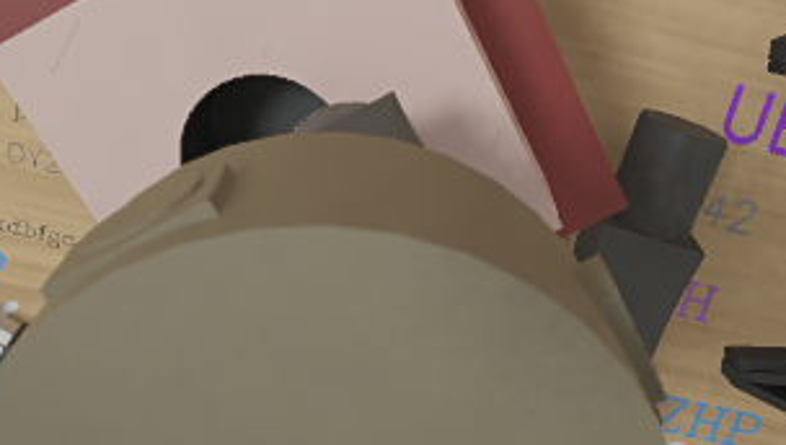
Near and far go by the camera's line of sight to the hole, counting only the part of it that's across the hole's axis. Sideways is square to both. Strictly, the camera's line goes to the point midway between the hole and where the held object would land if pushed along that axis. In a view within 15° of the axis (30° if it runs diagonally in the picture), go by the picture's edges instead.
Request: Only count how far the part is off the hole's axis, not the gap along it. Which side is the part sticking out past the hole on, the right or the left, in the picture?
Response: right
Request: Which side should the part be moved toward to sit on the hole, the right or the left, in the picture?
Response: left
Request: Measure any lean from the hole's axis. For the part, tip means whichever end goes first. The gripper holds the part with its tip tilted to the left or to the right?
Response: The tip is tilted to the left.
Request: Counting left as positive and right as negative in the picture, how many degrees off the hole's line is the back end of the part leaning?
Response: -2°
